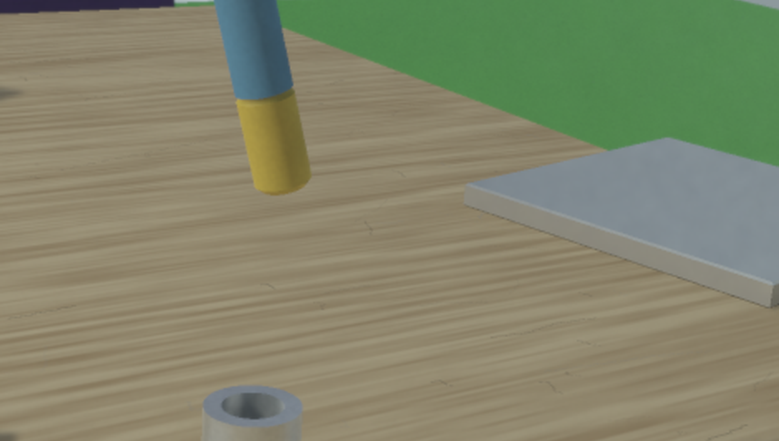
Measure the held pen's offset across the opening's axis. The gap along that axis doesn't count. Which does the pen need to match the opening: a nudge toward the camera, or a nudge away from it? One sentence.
It needs a nudge toward the camera.
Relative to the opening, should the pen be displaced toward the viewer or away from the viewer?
Toward the viewer
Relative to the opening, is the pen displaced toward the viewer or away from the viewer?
Away from the viewer
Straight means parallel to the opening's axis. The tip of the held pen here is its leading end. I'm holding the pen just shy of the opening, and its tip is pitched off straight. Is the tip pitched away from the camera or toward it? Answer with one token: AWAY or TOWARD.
AWAY
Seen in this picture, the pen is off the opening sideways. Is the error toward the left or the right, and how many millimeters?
Toward the right, 3.1 mm
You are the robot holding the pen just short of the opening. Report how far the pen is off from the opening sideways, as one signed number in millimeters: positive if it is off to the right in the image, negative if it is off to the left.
+3.1 mm
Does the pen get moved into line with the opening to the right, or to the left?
left
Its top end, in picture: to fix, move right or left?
right
